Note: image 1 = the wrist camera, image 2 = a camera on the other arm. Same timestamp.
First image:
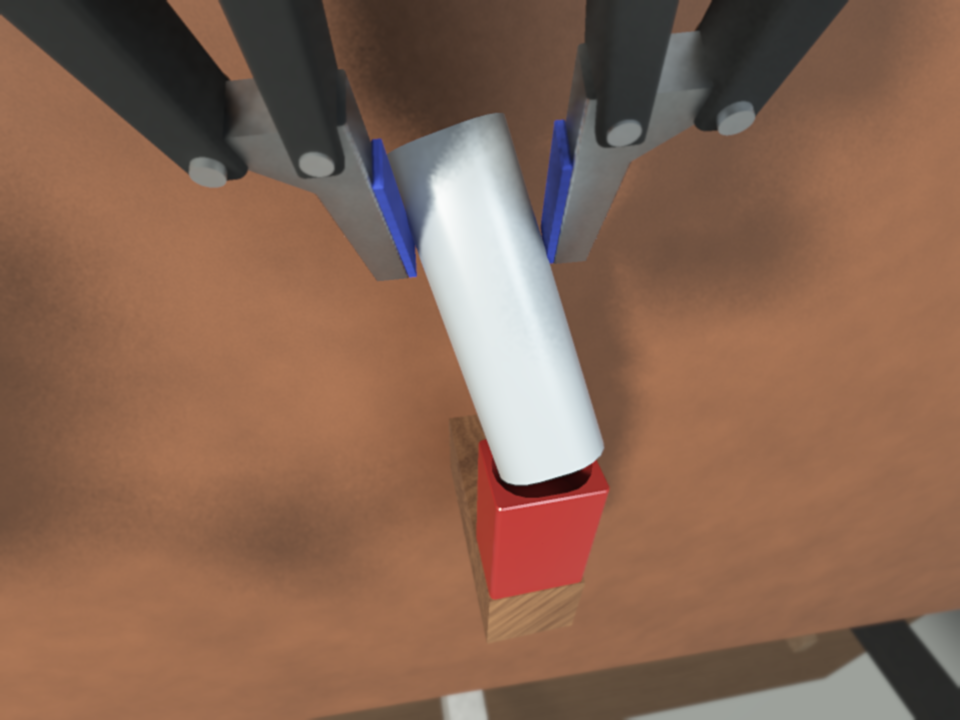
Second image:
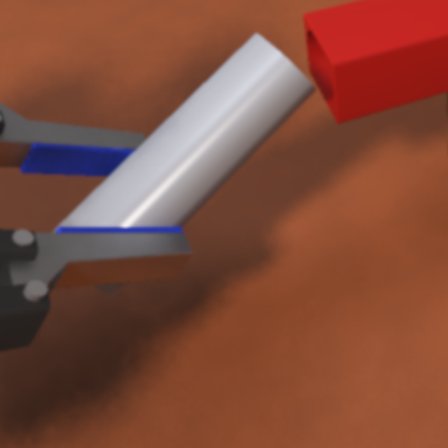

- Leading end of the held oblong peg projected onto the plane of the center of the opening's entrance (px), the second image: (318,53)

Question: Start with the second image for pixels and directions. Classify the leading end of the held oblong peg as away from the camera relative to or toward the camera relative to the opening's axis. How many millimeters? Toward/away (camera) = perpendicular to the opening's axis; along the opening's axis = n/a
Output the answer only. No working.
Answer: Toward, 3.9 mm

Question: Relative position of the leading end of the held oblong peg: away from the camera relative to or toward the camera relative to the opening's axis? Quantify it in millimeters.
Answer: Toward, 3.9 mm

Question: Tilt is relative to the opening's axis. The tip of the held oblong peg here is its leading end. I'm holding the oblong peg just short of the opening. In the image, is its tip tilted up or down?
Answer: Up
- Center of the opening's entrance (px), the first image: (541,463)
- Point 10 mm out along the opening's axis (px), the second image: (287,76)
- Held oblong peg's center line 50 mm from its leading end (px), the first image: (484,259)
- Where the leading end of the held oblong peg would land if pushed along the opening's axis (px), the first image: (546,482)
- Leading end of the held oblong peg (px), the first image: (550,457)
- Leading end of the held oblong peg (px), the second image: (285,61)

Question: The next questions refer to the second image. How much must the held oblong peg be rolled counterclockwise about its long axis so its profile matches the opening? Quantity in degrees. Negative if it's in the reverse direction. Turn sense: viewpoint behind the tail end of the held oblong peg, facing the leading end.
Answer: 9

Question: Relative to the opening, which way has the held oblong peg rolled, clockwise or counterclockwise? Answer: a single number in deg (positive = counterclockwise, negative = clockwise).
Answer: -9

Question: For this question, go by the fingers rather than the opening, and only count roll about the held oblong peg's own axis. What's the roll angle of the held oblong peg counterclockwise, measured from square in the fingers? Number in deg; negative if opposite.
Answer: -1
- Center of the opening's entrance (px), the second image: (320,67)
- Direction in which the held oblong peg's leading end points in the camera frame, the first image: [0.32, 0.91, 0.26]
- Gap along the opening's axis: 10.1 mm
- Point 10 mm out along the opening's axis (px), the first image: (545,439)
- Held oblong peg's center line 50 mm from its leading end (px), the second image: (156,191)

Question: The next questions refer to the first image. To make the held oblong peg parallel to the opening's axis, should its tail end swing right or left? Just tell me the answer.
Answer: Right
